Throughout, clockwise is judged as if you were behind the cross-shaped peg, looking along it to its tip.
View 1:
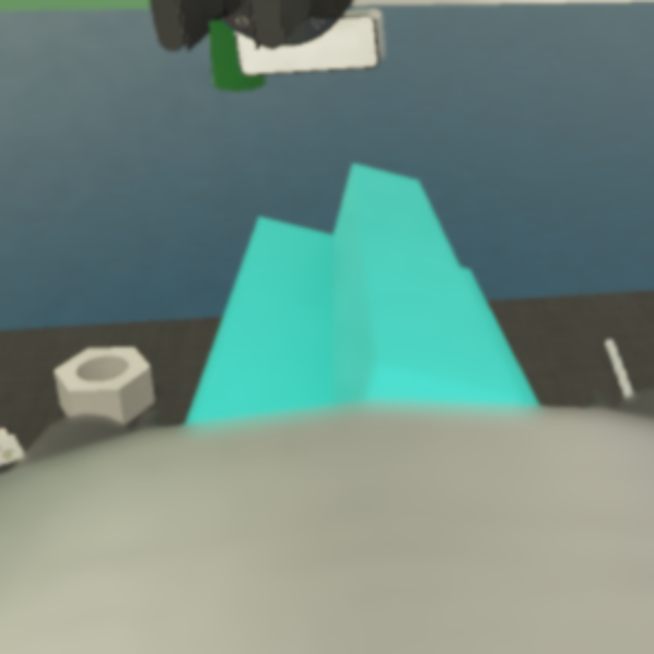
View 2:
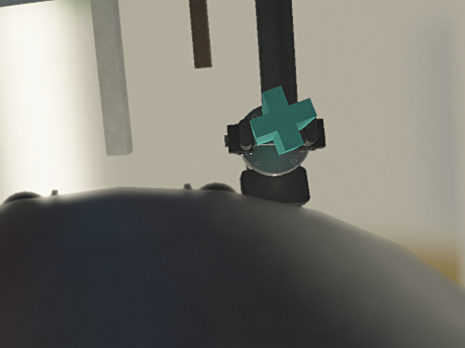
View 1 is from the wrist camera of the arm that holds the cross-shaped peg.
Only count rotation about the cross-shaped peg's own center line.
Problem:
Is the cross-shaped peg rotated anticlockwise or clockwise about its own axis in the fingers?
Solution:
Clockwise
